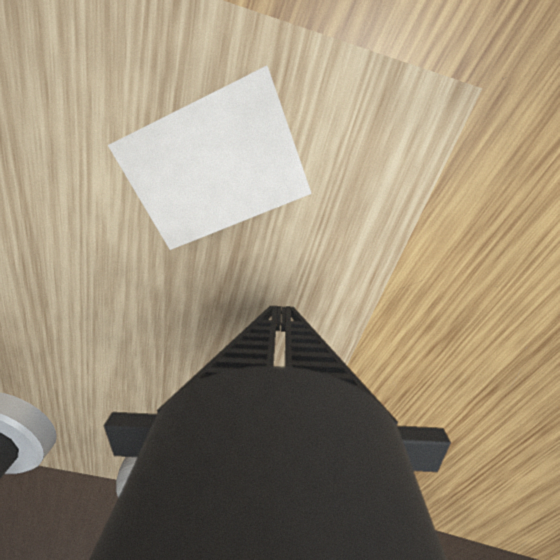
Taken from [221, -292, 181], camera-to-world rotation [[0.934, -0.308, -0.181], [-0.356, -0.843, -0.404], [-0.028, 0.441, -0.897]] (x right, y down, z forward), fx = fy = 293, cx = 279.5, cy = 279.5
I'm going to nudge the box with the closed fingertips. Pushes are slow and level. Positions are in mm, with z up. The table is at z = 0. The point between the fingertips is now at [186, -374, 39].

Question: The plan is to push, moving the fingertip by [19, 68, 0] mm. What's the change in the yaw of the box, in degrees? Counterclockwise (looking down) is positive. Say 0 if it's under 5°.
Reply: 19

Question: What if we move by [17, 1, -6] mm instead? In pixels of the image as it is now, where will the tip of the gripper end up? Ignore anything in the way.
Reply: [308, 293]
